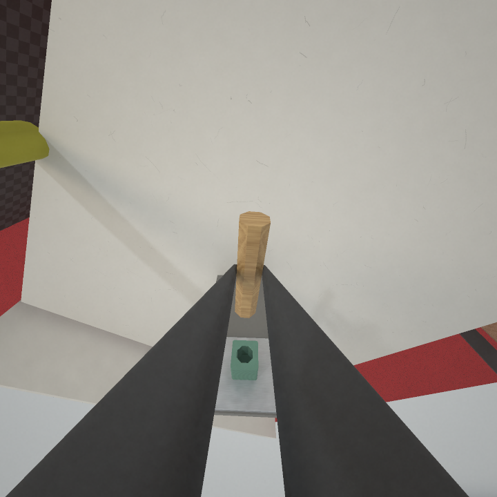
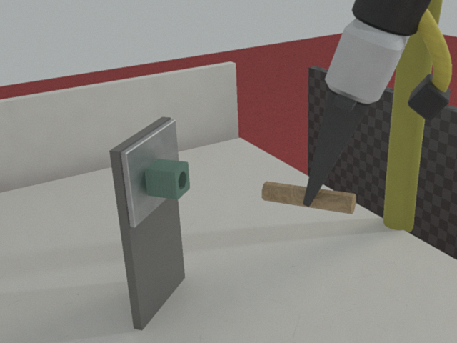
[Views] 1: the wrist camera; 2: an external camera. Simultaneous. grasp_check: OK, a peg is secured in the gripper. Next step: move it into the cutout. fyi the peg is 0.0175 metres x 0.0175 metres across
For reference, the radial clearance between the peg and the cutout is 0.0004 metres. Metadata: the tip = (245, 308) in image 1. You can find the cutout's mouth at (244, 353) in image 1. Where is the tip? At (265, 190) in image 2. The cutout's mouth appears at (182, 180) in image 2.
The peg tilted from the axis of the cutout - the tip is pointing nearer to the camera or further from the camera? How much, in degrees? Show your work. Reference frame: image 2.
If it were straight, the peg would be seen about 73° from end-on
It's seen about 70° from end-on
Its back end leans 73 - 70 = 3° nearer to the camera, so its tip points further from the camera
=> further, 3°
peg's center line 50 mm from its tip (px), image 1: (249, 266)
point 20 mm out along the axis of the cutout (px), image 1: (245, 345)
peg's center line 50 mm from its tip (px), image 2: (314, 198)
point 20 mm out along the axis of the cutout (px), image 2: (200, 182)
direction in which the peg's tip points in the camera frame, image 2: [-0.91, -0.13, 0.41]
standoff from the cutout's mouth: 89.0 mm
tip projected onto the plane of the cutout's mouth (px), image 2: (182, 180)
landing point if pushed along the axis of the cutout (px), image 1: (244, 353)
